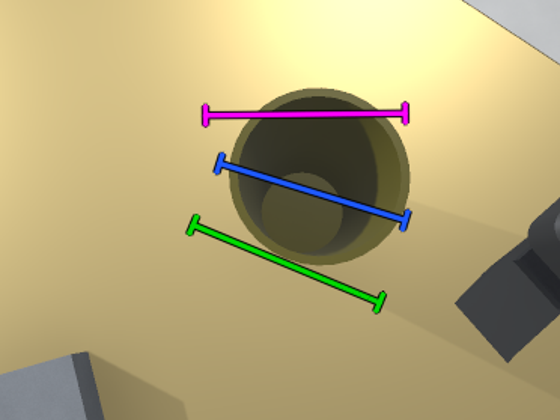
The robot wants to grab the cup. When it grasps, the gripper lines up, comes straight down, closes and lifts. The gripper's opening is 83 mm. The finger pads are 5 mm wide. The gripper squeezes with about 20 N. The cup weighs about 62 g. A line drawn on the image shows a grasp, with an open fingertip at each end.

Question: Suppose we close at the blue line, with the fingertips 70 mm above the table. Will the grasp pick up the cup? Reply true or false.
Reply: true
